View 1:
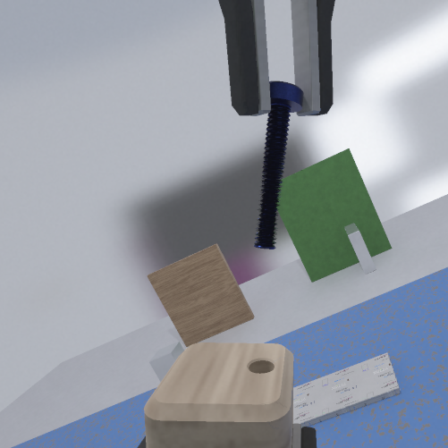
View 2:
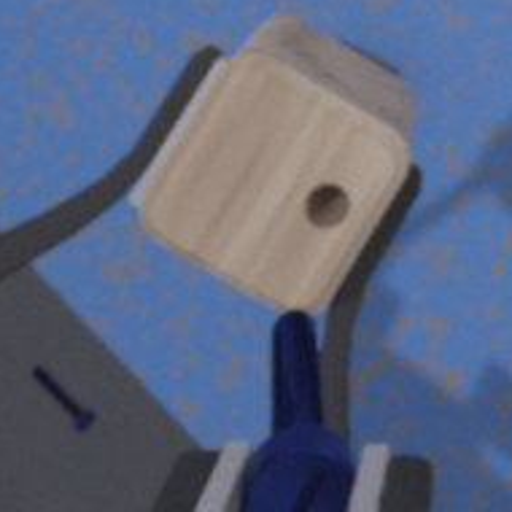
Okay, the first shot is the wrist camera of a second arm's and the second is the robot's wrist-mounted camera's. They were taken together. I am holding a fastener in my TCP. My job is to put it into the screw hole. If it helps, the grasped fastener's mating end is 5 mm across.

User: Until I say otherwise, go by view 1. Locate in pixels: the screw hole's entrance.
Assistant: [261, 365]
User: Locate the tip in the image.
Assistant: [264, 247]
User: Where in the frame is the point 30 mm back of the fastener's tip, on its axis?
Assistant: [279, 108]
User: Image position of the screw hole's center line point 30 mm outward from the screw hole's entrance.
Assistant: [261, 240]
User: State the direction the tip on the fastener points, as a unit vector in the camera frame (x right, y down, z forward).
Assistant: [-0.11, 0.99, 0.02]
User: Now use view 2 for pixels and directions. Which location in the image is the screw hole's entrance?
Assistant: [327, 207]
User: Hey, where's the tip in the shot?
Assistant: [294, 330]
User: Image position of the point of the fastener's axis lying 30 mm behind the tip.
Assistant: [299, 478]
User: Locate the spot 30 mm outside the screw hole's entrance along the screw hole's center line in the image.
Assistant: [298, 304]
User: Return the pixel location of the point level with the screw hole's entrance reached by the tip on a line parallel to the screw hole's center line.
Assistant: [322, 231]
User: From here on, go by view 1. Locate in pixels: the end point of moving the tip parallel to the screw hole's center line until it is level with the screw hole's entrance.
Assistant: [265, 372]
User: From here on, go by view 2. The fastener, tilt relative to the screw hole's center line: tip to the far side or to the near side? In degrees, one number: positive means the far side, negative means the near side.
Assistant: 5
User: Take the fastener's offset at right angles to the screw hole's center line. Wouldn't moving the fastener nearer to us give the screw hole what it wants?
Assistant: Yes
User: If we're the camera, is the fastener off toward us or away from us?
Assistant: away from us
